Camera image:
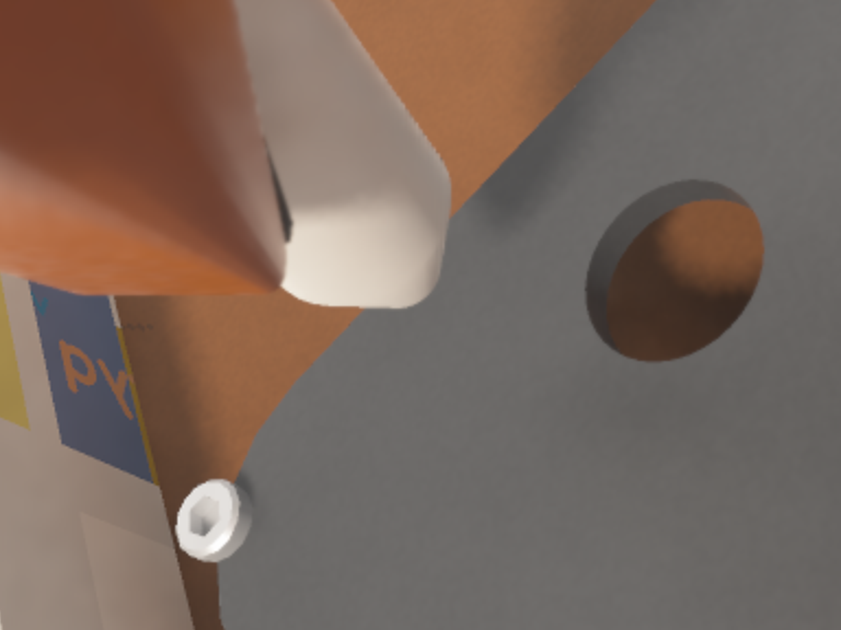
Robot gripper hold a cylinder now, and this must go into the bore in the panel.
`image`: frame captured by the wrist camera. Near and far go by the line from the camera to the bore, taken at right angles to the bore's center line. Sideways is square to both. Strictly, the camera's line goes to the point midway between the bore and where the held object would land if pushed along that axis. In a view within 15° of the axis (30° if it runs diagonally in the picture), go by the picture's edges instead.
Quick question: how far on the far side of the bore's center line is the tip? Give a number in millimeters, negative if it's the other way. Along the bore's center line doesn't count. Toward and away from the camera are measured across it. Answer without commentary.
8.3
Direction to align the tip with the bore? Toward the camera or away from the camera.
Toward
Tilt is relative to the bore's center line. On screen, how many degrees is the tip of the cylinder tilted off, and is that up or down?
10°, down
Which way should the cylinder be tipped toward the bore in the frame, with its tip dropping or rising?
rising
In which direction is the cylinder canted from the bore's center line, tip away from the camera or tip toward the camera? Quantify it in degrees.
6° away
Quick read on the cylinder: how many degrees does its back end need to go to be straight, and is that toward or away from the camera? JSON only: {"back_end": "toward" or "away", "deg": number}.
{"back_end": "away", "deg": 6}
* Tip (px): (405, 275)
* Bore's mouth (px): (672, 269)
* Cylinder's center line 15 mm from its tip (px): (314, 164)
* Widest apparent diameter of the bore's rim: 200 px
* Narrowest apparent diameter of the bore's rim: 157 px
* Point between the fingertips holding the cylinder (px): (215, 28)
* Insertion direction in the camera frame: [0.47, 0.36, 0.80]
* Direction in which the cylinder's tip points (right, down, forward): [0.28, 0.43, 0.86]
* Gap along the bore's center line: 13.9 mm
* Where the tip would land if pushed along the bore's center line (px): (506, 346)
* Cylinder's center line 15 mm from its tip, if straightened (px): (274, 182)
